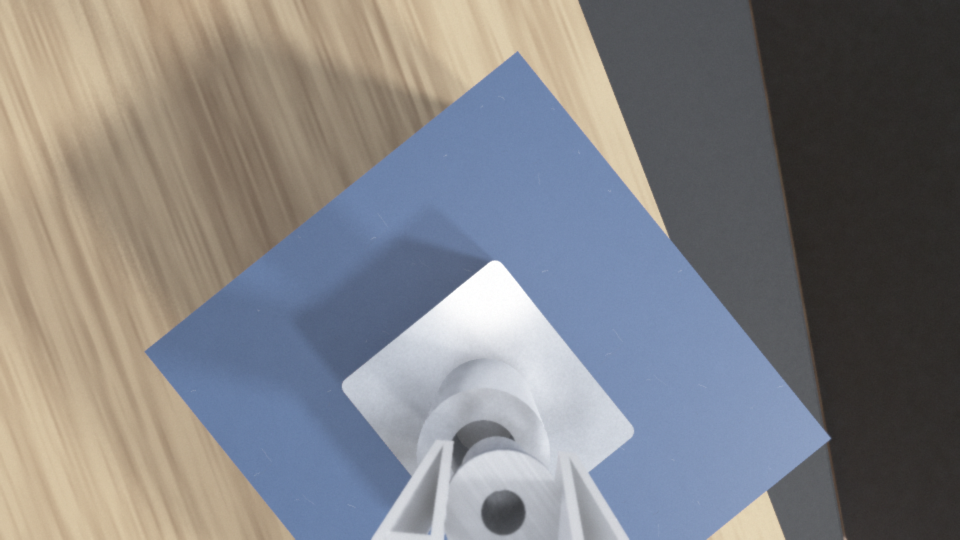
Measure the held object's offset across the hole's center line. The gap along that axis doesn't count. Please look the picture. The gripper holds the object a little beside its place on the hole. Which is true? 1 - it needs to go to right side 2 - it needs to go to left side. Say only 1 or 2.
2
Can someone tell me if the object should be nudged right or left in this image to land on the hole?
It should be nudged left.
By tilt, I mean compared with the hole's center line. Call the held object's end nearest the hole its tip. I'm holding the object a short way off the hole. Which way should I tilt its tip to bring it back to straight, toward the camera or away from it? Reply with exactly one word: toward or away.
toward
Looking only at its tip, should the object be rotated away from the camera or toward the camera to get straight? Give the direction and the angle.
Toward the camera, 3.9°
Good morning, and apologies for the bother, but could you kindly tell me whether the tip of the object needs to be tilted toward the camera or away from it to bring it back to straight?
Toward
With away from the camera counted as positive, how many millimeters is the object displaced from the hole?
0.9 mm
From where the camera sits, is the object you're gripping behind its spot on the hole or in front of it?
Behind
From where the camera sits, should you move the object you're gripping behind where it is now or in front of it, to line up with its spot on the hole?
In front
